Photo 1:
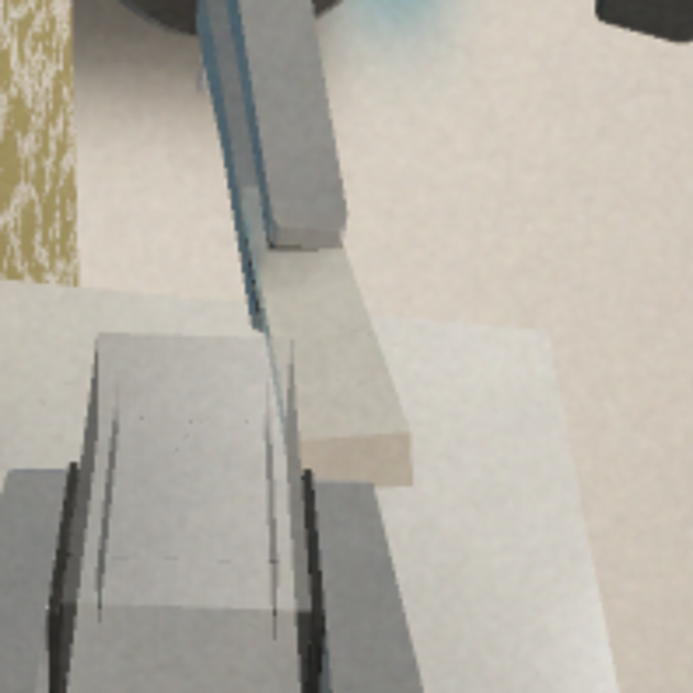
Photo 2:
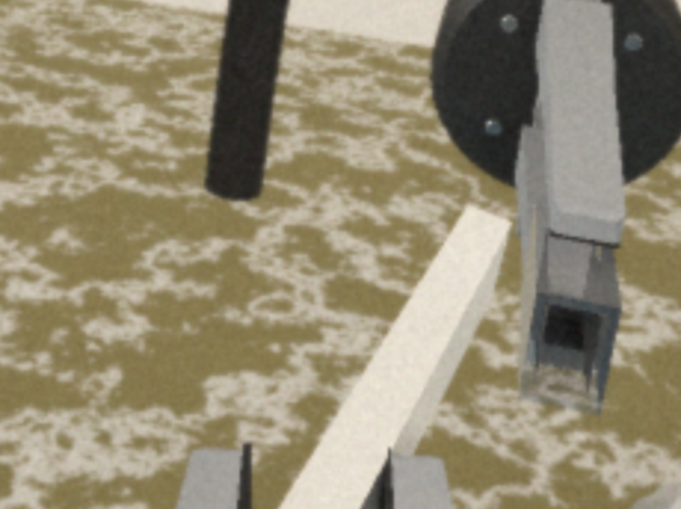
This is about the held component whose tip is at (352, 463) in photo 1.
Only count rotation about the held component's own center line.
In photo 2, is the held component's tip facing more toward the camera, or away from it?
Away

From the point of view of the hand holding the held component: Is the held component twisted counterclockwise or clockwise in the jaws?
Clockwise

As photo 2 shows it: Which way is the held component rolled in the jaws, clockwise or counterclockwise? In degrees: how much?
Clockwise, 9°

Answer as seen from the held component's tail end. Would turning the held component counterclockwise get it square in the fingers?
Yes
